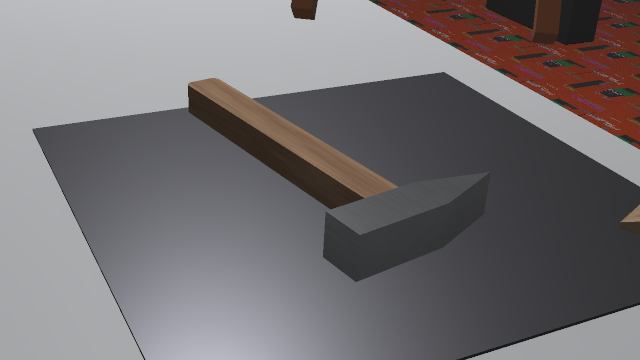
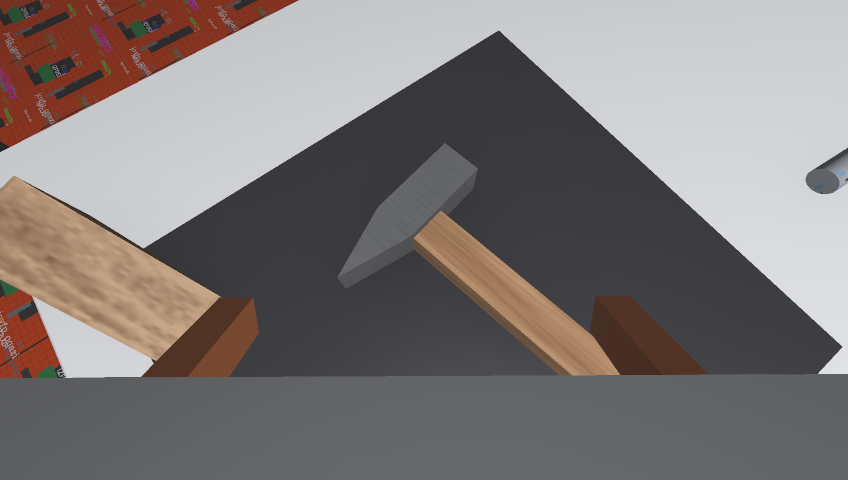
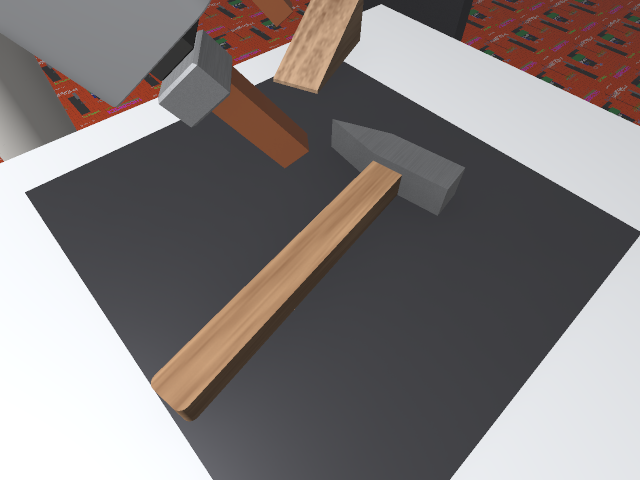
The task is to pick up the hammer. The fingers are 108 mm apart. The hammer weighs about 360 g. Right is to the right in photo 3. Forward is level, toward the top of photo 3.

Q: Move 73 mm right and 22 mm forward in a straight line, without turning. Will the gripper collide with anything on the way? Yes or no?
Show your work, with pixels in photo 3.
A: Path of the gripper's tip: [289, 71] to [429, 50]
Height above the table: 84 mm to 84 mm
Nothing is in the way.
Answer: No
